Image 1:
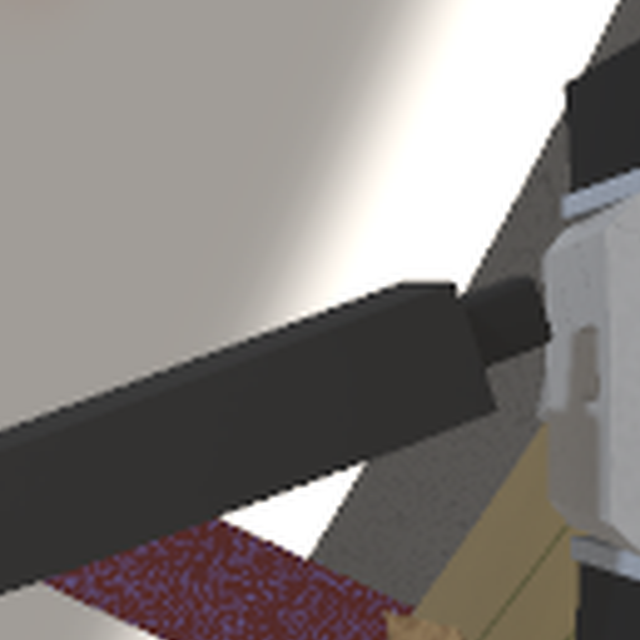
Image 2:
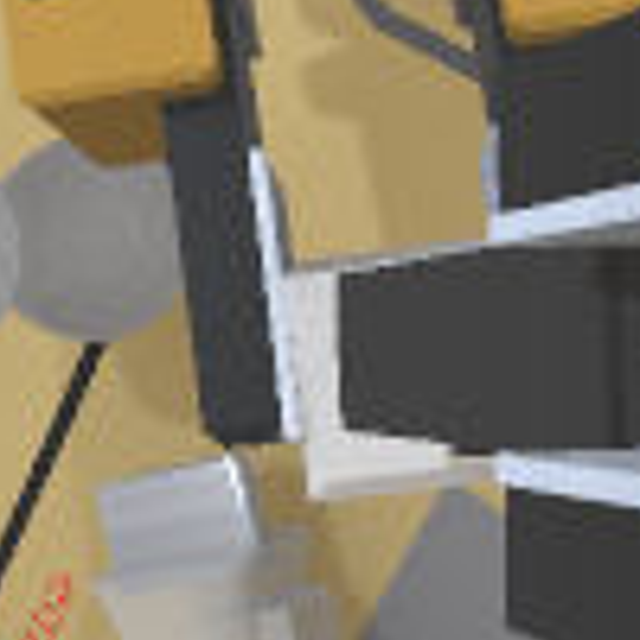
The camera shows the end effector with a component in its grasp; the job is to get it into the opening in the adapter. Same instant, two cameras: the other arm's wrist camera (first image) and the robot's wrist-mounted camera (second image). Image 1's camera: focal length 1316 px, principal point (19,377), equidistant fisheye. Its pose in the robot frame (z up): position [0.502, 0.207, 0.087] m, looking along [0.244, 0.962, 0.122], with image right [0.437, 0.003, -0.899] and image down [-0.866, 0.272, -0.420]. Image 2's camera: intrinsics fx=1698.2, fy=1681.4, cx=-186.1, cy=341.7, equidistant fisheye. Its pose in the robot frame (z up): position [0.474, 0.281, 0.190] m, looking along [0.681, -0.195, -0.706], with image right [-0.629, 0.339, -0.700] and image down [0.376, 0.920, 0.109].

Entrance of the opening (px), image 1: (589,363)
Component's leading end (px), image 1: (534,307)
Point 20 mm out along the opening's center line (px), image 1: (229,370)
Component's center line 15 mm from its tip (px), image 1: (281,403)
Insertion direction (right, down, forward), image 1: [0.99, -0.02, -0.17]
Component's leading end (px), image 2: (359,351)
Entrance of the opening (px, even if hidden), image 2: (398,342)
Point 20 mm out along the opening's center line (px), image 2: (403,372)
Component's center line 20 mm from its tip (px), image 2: (453,348)
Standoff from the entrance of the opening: 3.1 mm
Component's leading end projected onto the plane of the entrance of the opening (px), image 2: (360,347)
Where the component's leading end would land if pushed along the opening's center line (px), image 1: (587,306)
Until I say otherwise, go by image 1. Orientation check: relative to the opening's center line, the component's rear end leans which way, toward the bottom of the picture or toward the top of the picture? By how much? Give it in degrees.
Down, 19°
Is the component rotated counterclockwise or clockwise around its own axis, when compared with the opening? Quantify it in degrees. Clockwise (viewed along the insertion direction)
Unclear from this view: probably between 23° clockwise and 9° counterclockwise. I'd look again from closer, or from another side.
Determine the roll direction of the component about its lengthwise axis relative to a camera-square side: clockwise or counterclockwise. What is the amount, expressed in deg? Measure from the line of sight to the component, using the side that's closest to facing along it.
Can't tell exactly from this view: probably between 31° clockwise and 2° counterclockwise. A closer look or another angle would help.
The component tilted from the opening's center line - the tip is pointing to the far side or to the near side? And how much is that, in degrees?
Far side, 5°
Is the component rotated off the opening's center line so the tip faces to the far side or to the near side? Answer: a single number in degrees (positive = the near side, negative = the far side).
-5
